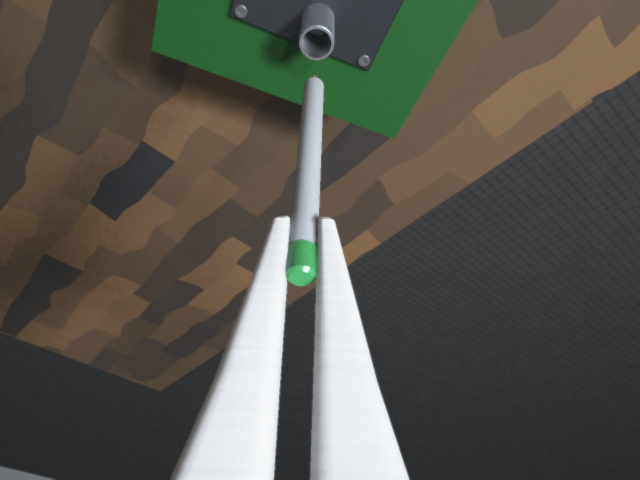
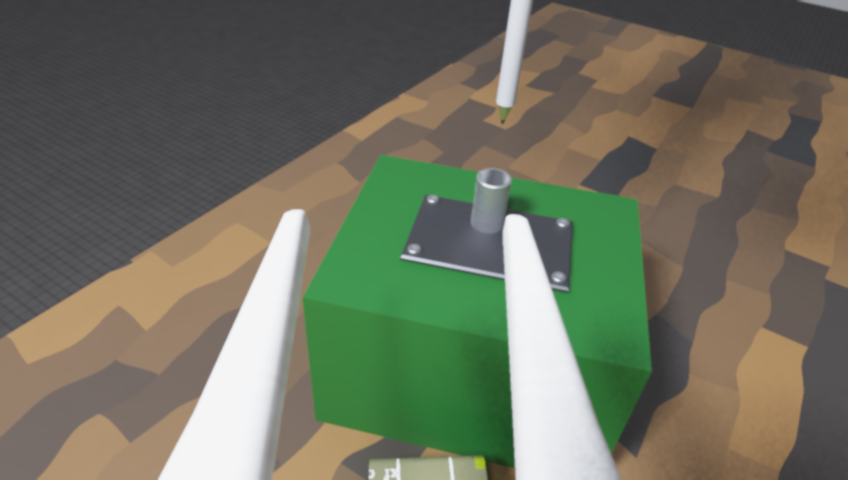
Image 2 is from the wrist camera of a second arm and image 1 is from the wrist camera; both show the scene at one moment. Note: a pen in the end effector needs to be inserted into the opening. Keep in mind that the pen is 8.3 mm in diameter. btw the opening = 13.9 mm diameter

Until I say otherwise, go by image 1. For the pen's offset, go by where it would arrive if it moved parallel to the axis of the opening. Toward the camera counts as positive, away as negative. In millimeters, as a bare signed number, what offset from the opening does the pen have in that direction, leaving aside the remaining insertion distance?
-1.0
